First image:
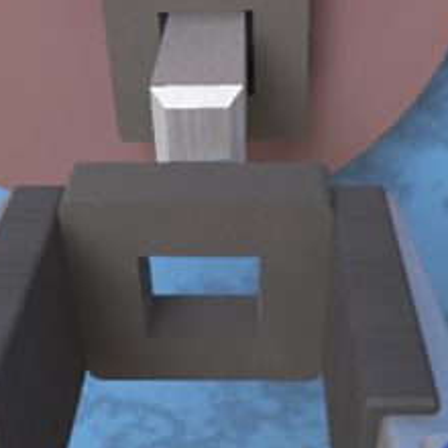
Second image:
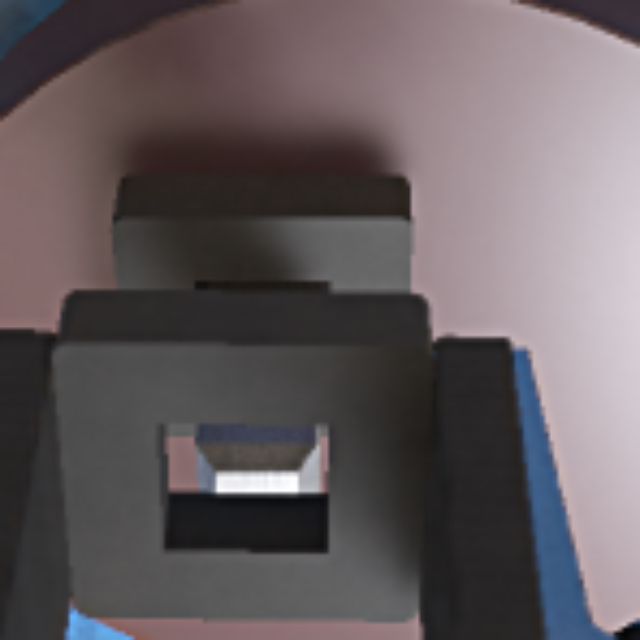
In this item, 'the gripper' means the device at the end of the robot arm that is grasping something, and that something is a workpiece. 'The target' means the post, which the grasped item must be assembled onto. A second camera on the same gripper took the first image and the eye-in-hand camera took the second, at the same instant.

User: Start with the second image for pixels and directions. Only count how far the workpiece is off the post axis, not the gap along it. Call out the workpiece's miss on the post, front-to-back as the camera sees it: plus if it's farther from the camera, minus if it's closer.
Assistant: -14 mm
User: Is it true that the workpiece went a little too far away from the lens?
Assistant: No
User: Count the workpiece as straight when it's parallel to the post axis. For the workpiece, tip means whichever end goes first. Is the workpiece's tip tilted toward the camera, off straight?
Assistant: No.
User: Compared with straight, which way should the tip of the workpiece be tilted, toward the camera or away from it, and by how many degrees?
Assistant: Toward the camera, 5°
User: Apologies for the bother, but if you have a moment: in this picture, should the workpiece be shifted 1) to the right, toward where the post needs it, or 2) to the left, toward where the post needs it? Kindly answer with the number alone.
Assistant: 1
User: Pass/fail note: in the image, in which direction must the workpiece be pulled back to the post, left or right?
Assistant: Right
